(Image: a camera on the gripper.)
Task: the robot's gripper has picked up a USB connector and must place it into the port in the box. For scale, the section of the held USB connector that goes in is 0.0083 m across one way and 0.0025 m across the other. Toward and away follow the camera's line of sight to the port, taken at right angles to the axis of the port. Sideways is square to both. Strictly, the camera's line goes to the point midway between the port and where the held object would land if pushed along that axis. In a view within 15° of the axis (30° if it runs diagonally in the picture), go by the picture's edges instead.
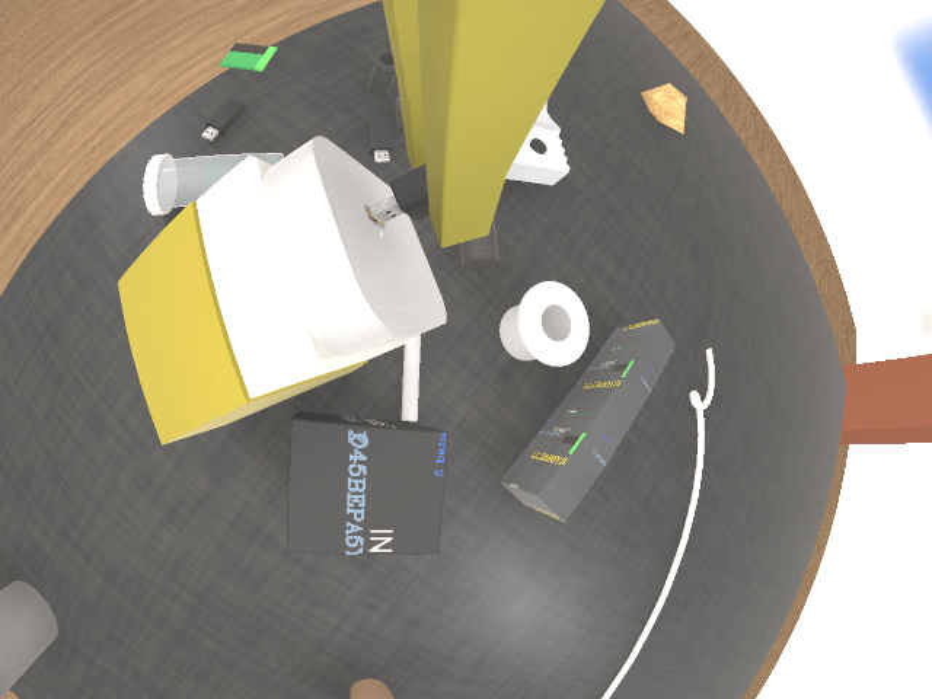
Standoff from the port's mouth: 0.5 mm
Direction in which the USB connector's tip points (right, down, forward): [-0.91, 0.36, 0.20]
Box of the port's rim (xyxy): [366, 208, 382, 225]
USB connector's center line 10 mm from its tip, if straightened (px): (415, 196)
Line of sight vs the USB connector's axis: 74 deg
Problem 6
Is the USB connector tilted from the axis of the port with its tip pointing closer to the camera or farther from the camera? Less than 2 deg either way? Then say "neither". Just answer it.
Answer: neither
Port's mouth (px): (374, 217)
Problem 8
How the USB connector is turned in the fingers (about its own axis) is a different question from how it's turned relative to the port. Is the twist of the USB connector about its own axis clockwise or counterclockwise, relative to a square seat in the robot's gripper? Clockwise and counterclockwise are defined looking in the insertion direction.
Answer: Counterclockwise
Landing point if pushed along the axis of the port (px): (374, 217)
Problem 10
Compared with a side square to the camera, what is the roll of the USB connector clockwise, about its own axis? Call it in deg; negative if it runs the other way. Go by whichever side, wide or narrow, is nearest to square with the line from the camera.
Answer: 23
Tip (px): (376, 215)
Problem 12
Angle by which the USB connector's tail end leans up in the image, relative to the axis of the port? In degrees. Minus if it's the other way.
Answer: 0
